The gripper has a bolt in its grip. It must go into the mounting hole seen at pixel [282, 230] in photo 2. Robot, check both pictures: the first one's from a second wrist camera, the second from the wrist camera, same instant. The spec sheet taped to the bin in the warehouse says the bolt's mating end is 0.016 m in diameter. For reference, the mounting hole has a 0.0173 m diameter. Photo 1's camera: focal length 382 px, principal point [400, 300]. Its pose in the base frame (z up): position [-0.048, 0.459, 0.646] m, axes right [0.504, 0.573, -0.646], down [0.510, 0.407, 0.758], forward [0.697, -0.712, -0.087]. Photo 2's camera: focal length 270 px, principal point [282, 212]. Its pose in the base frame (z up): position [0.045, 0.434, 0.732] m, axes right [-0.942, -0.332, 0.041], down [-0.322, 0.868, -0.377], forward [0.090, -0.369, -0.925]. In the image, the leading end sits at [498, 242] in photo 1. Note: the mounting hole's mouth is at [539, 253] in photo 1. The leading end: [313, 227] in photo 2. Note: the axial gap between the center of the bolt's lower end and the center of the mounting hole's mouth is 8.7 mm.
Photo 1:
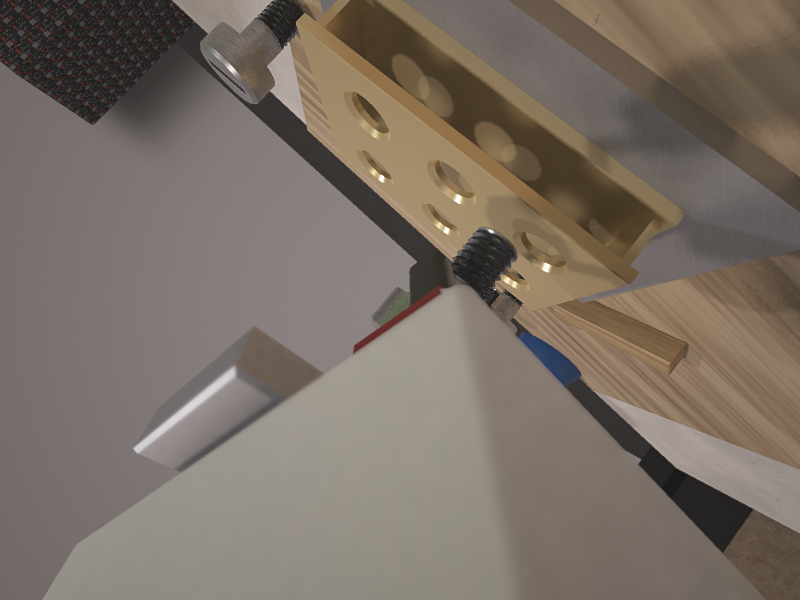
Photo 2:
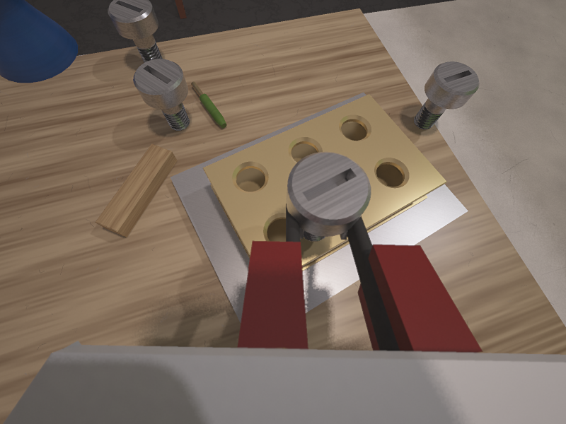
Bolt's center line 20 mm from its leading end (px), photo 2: [319, 211]
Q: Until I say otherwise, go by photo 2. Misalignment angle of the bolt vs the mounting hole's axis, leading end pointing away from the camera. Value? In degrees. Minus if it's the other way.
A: -1
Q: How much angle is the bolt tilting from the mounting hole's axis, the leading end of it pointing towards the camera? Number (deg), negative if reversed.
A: 1
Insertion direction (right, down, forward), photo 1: [0.65, -0.76, 0.09]
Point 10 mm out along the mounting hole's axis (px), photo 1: [520, 276]
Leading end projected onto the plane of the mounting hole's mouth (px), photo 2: [311, 232]
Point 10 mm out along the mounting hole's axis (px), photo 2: [283, 224]
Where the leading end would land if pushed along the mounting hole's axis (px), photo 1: [515, 221]
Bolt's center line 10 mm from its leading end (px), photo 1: [478, 266]
